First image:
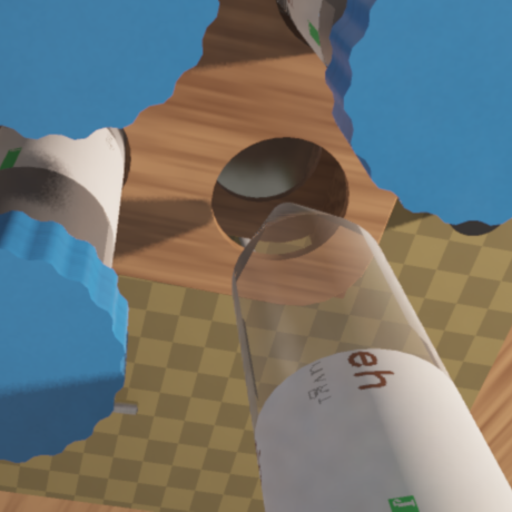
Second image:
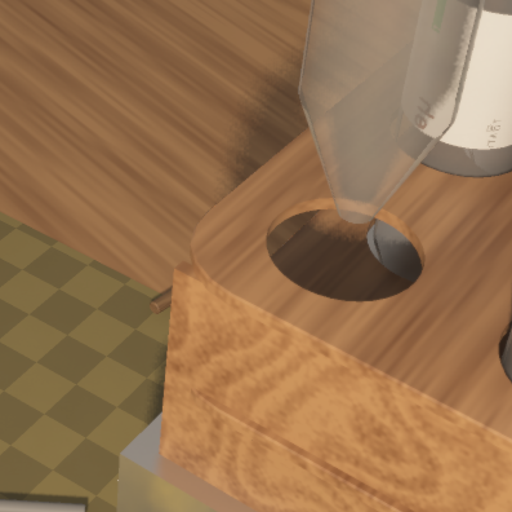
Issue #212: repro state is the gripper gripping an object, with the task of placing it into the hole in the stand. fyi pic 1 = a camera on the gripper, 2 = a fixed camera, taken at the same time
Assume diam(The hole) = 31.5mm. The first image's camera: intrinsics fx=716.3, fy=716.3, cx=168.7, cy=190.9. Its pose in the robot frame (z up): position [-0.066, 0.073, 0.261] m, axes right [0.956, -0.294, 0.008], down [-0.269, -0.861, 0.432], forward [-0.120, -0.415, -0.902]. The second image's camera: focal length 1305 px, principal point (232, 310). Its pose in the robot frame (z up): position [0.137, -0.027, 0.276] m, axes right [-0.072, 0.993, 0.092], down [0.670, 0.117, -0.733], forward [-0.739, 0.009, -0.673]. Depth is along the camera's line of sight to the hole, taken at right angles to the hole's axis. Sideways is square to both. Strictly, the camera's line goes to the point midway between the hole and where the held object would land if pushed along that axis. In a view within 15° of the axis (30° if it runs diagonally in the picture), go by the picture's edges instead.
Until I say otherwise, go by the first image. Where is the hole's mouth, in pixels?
(280, 201)
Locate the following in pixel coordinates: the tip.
(286, 217)
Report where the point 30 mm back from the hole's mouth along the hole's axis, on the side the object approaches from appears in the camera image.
(303, 271)
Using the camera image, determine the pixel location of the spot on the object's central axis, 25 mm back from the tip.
(308, 280)
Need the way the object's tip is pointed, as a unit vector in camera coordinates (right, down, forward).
[-0.01, -0.43, 0.90]
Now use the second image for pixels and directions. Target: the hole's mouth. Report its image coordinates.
(345, 247)
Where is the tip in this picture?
(355, 212)
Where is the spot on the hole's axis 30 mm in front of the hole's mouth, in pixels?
(370, 120)
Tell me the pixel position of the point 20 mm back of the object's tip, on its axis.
(372, 125)
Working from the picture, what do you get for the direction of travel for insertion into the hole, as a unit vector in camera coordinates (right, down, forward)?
[-0.09, 0.73, 0.67]
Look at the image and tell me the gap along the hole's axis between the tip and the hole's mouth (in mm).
9.1
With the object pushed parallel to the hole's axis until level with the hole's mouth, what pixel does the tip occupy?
(348, 248)
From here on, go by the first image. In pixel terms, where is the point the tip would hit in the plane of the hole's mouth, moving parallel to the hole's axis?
(280, 198)
